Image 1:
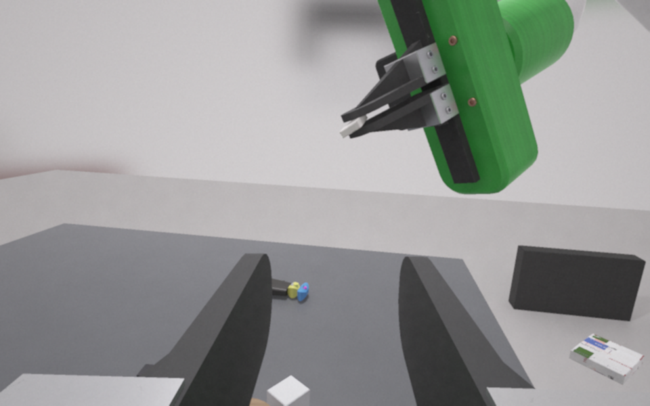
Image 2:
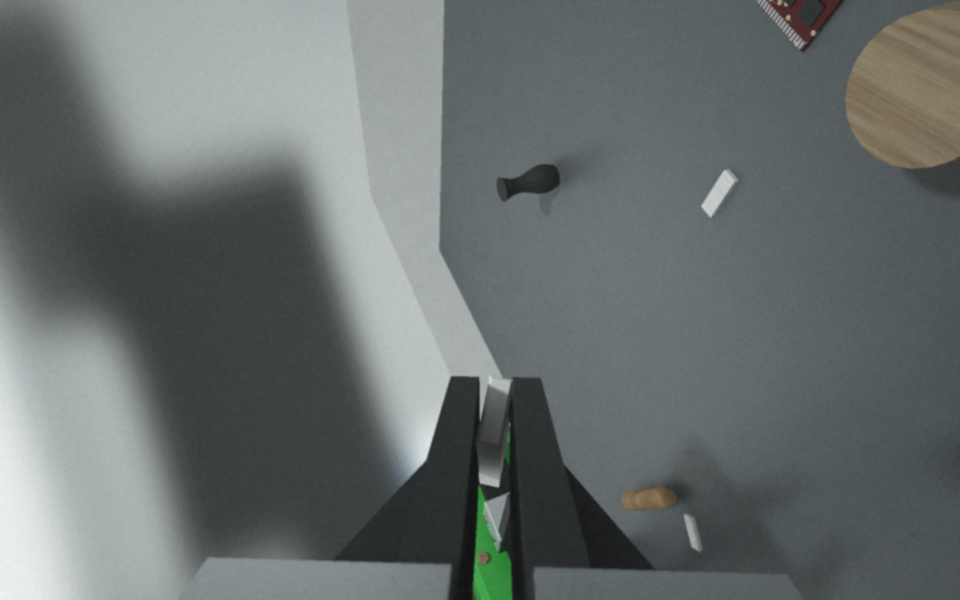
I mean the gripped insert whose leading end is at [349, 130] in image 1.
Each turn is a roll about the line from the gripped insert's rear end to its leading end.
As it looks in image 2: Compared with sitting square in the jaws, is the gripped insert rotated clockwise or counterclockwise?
Clockwise

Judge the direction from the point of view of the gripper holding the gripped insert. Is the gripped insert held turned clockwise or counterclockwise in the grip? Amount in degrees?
10 degrees clockwise

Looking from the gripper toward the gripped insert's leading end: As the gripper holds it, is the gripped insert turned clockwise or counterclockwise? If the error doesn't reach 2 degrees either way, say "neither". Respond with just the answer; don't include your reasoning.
Clockwise

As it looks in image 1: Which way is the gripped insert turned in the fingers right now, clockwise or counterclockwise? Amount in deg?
10 degrees counterclockwise
